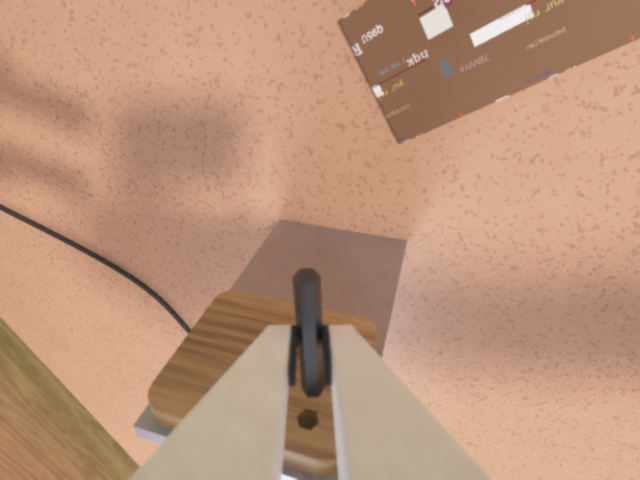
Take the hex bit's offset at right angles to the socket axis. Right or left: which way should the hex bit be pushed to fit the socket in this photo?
It should be pushed to the left.
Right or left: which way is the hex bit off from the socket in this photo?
It's off to the right.
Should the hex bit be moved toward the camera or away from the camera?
toward the camera
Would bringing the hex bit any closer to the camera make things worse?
No
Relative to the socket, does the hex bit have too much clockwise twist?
No.
